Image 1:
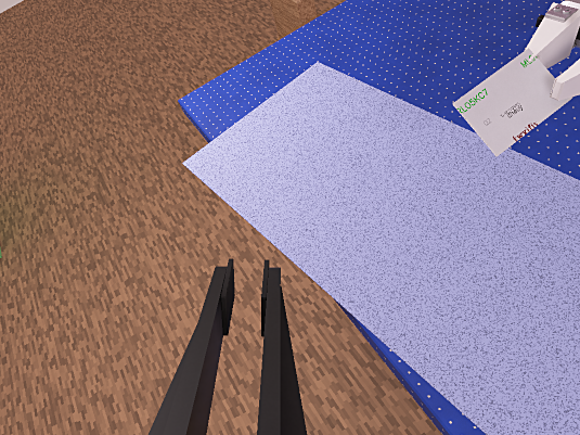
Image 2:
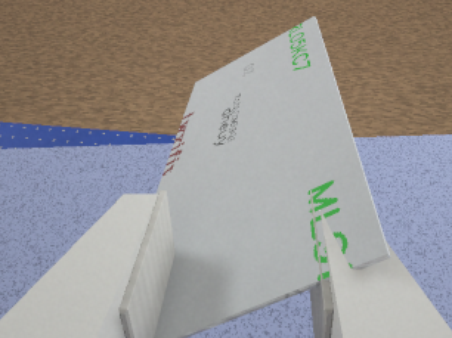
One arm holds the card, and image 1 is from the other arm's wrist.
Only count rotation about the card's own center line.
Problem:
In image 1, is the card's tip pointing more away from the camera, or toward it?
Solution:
Toward
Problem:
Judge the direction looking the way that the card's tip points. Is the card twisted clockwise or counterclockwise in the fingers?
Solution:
Counterclockwise
